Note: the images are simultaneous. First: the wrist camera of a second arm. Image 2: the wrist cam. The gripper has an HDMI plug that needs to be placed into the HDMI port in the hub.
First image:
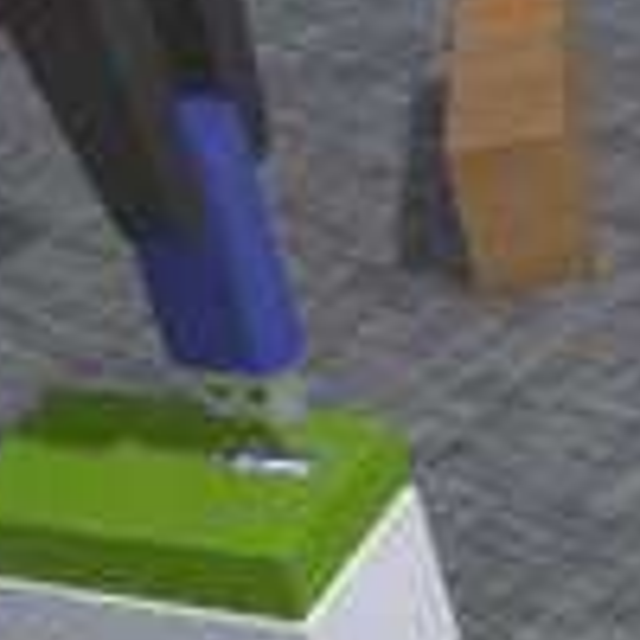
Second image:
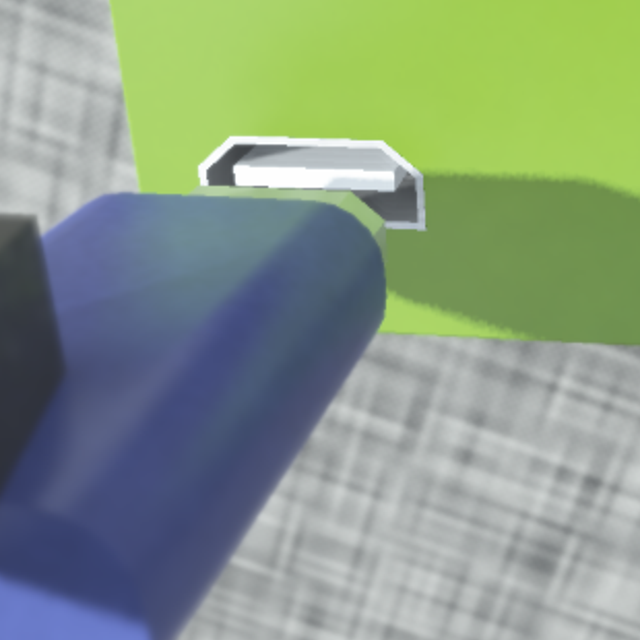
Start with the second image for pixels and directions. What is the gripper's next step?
It's lined up and straight, so slide it straight in.
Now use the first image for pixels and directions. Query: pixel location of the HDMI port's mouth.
(270, 458)
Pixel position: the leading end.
(254, 410)
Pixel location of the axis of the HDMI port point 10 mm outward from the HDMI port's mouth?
(250, 395)
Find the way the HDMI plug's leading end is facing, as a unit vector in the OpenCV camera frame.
[0.16, 0.88, 0.45]
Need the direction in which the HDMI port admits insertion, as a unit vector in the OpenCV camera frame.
[0.16, 0.89, 0.42]
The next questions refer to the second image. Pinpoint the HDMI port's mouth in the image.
(310, 182)
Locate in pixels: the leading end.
(278, 221)
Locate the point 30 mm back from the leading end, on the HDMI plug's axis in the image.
(69, 437)
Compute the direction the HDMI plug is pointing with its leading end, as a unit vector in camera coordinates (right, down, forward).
[0.14, -0.47, 0.87]
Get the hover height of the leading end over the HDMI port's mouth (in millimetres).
7.6 mm
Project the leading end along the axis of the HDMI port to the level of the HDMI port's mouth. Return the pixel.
(312, 182)
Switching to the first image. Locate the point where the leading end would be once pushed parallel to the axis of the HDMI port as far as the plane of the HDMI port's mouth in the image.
(269, 458)
